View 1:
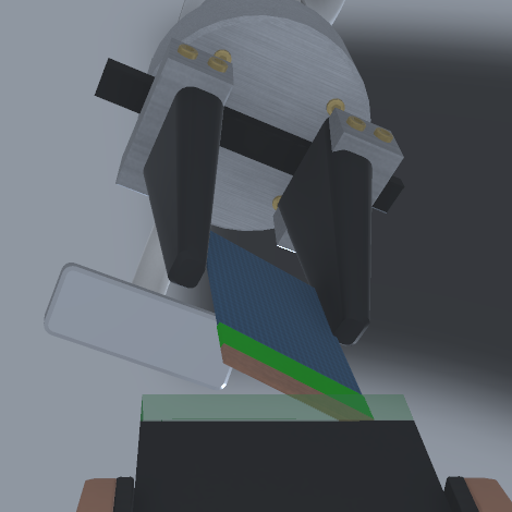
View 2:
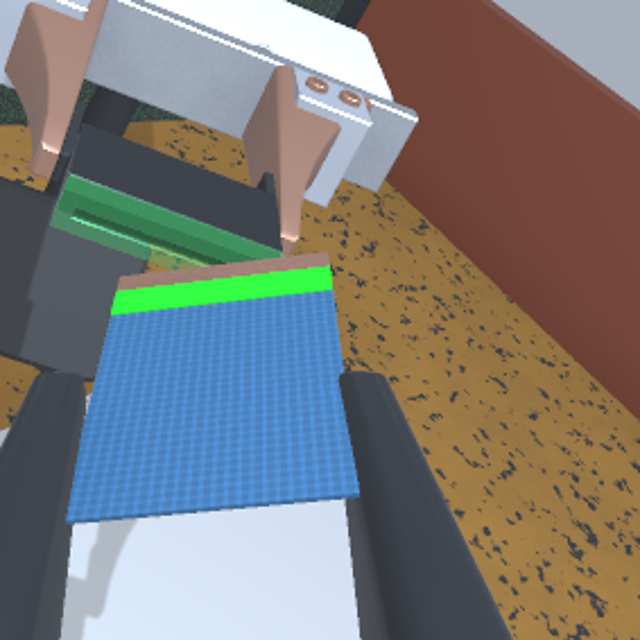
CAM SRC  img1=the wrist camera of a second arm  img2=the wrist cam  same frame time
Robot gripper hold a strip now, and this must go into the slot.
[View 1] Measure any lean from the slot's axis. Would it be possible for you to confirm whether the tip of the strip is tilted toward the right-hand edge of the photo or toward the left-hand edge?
It is tilted toward the right-hand edge.
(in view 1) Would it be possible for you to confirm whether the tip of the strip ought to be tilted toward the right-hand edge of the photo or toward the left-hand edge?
It ought to be tilted toward the left-hand edge.
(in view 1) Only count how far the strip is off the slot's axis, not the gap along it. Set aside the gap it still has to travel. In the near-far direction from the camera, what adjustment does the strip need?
Move it nearer the camera.
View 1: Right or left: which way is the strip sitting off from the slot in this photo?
right
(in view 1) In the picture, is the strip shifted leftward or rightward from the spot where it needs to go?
It's shifted rightward.
